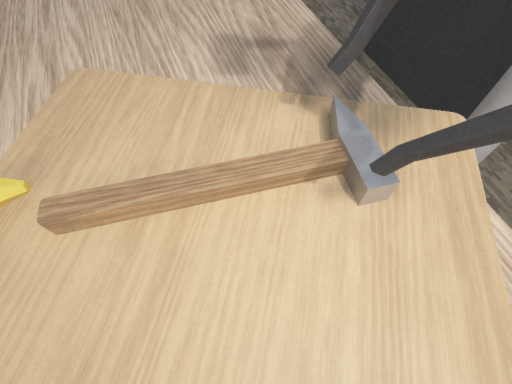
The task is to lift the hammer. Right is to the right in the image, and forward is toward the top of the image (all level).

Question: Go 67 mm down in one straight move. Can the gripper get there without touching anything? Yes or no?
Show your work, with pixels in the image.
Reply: Path of the gripper's tip: (352, 114) to (331, 174)
Height above the table: 67 mm to 1 mm
After 49 mm, a finger hits the hammer at (336, 115).
Answer: No
